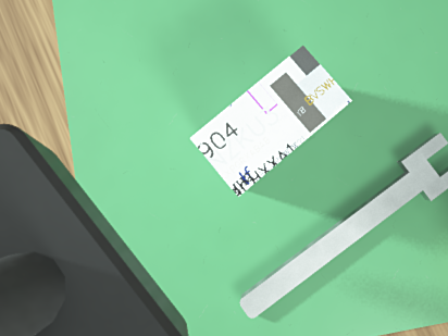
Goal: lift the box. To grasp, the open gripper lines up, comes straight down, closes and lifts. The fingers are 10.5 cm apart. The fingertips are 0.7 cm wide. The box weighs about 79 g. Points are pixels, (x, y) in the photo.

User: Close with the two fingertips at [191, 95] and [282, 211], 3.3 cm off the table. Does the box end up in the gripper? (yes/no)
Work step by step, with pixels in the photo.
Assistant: Way in: clear.
The fingers overlap it by 4.5 cm from their tips.
Width at the pads: 4.4 cm
Once gripped, the pads press on it head-on.
Weight: about 79 g
Center of mass: [268, 126], 2.9 cm horizontally from the middle of where it's gripped
The pads can hold that.
Answer: yes
